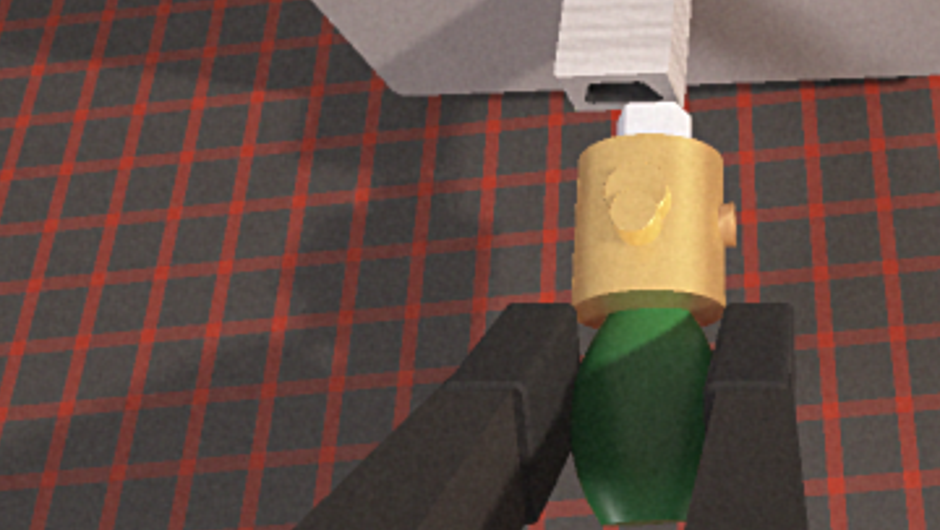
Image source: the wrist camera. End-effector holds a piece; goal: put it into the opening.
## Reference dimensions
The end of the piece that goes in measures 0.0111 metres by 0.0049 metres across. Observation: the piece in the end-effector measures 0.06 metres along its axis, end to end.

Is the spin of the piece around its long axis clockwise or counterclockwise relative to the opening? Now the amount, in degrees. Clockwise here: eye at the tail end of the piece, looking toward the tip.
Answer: 4° clockwise
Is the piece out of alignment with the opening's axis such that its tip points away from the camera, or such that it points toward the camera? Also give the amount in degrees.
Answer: 1° away
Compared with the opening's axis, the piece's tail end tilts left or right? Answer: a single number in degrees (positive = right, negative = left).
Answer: 3
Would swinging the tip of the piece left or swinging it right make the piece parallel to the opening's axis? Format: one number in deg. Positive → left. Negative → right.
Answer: -3
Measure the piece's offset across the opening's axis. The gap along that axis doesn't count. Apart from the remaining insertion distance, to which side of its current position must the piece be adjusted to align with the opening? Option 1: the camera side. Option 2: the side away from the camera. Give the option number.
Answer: 1
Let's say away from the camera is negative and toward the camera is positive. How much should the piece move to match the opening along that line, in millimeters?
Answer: +1.2 mm
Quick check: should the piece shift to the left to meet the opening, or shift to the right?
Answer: It should shift to the left.
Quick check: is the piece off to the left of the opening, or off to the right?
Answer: It's off to the right.
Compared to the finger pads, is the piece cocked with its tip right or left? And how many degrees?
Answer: 3° left
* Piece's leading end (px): (652, 110)
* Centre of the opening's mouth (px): (620, 92)
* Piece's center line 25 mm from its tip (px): (649, 264)
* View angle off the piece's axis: 59°
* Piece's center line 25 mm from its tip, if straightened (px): (639, 264)
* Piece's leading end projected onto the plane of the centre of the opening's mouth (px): (653, 100)
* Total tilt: 3°
